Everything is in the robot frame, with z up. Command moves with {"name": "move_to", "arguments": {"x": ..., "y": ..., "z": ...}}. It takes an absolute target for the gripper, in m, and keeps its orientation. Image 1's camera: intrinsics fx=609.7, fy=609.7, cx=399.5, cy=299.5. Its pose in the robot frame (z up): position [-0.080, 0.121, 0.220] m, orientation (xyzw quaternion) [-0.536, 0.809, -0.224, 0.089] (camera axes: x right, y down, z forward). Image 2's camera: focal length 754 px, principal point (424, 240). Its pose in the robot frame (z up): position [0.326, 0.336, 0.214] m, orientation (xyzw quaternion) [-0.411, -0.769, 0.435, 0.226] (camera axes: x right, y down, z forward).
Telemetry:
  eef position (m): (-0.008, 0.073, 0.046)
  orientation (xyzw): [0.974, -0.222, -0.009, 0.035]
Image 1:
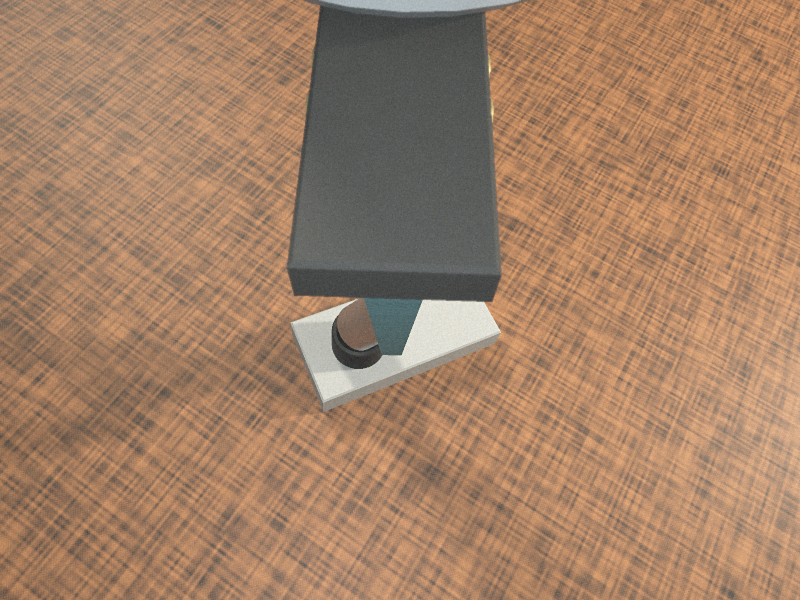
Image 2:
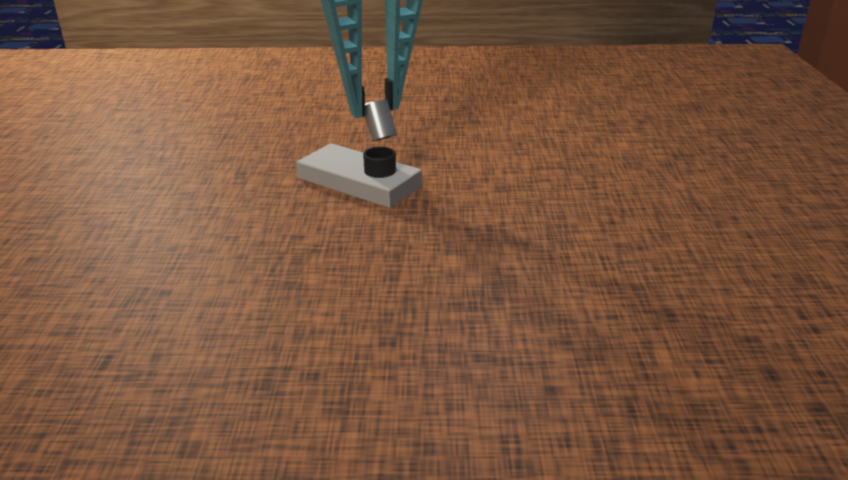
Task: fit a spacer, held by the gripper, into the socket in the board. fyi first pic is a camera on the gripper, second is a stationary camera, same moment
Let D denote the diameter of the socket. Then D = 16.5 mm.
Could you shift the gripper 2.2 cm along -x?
{"name": "move_to", "arguments": {"x": -0.030, "y": 0.073, "z": 0.046}}

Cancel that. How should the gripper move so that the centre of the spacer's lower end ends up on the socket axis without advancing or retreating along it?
{"name": "move_to", "arguments": {"x": -0.006, "y": 0.071, "z": 0.046}}
